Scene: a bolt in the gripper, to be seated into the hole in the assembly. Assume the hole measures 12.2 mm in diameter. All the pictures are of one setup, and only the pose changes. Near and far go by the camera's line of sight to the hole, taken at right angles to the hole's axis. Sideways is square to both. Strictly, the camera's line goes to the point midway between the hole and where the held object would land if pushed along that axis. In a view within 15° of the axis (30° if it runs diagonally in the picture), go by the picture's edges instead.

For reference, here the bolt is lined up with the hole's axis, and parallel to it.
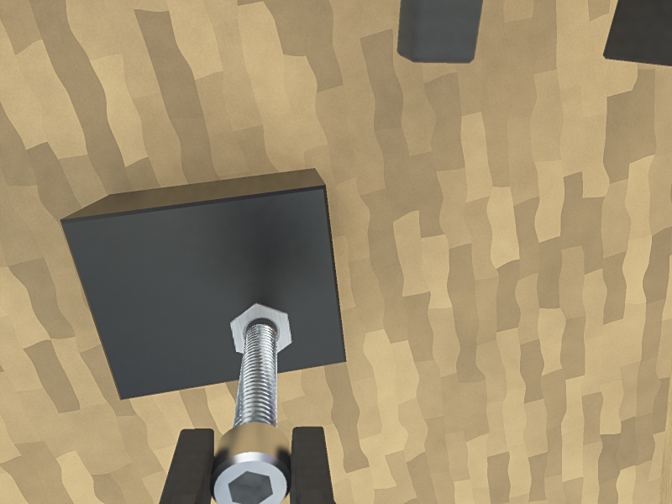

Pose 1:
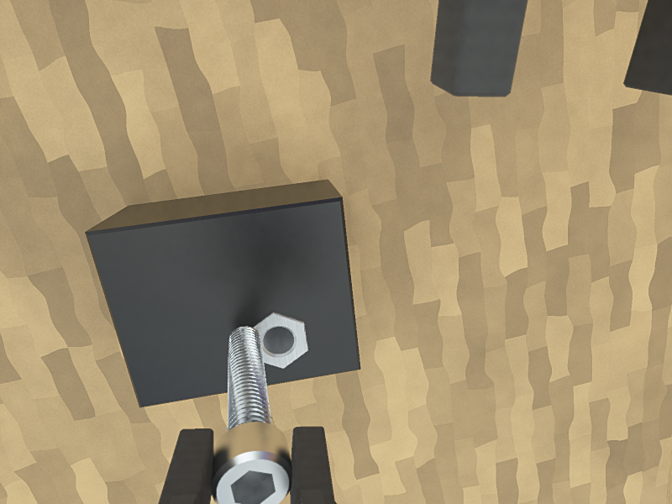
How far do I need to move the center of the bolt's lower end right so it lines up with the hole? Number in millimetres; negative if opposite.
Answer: +13.0
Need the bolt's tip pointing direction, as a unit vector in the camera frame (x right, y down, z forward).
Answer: [-0.23, -0.30, 0.92]

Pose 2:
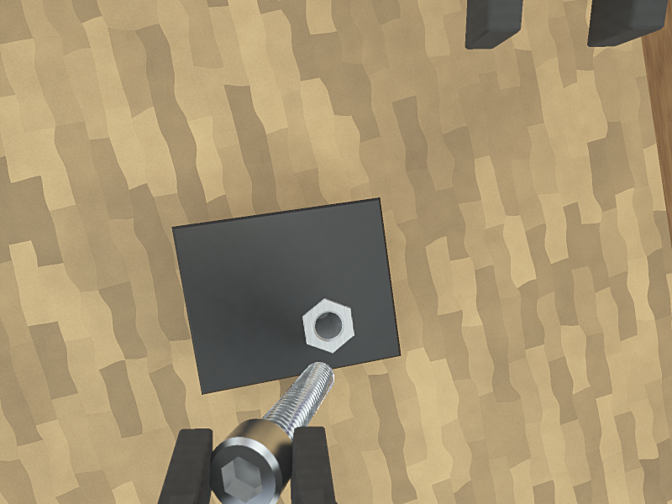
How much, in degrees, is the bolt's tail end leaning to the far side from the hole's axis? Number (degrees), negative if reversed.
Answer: -9
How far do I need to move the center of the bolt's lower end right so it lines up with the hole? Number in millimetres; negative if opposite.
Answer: +11.1
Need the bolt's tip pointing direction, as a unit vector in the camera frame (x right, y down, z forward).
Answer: [0.22, -0.06, 0.97]

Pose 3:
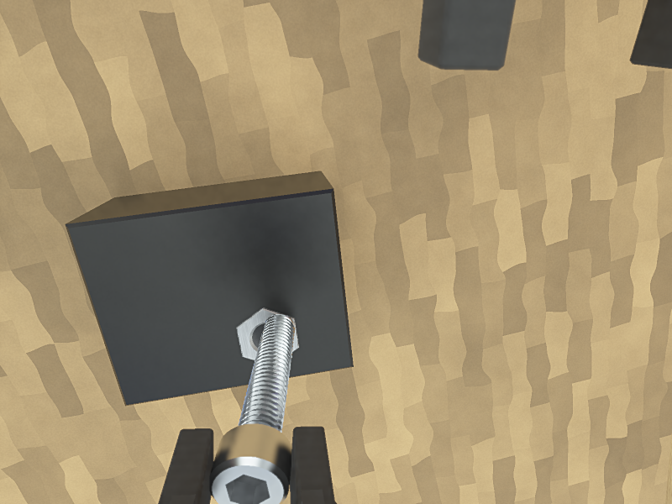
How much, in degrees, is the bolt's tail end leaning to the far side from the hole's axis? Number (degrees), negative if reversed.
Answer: +5
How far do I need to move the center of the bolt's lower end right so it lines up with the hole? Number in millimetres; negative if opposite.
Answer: -4.3
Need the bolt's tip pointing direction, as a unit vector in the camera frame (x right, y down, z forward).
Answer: [-0.02, -0.39, 0.92]
